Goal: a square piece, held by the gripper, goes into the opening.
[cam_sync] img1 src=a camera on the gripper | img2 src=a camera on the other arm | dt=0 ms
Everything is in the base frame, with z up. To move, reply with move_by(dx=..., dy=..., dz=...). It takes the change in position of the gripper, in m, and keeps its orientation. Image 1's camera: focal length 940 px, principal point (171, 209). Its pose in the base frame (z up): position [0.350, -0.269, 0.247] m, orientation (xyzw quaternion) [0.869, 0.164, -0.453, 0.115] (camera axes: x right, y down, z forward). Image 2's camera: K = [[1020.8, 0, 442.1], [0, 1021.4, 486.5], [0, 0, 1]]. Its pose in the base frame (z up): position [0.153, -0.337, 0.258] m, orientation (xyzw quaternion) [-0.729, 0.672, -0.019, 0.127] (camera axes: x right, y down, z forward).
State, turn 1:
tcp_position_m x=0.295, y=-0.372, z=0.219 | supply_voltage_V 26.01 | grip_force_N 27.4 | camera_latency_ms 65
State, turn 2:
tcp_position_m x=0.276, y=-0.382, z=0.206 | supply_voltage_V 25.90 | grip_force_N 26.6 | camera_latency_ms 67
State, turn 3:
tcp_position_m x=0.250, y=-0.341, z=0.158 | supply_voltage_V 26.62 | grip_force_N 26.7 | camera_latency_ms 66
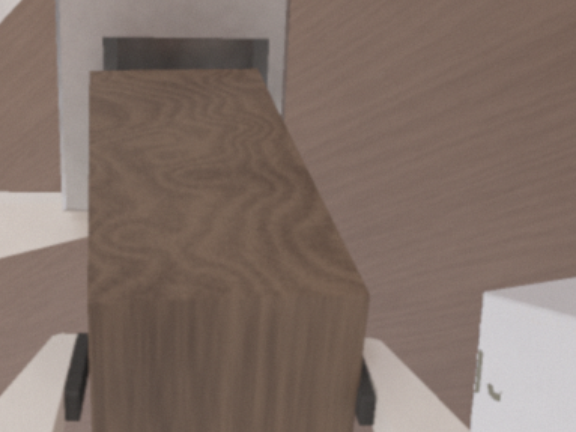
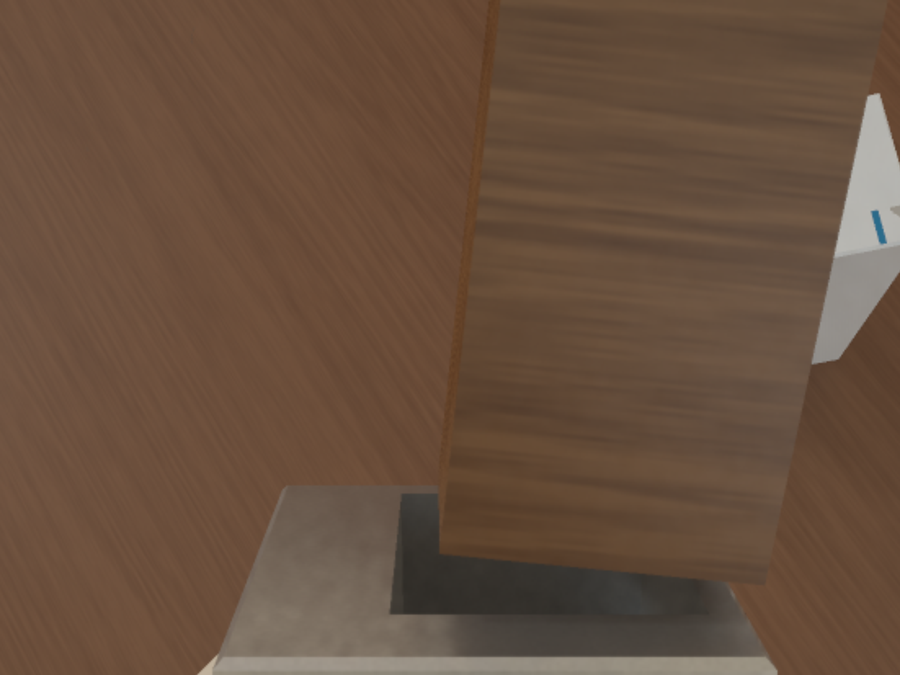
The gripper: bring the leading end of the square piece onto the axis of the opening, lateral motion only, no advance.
move_by(dx=0.001, dy=0.006, dz=-0.001)

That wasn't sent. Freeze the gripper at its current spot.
move_by(dx=0.000, dy=0.000, dz=0.000)

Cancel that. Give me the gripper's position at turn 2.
x=0.276, y=-0.382, z=0.206
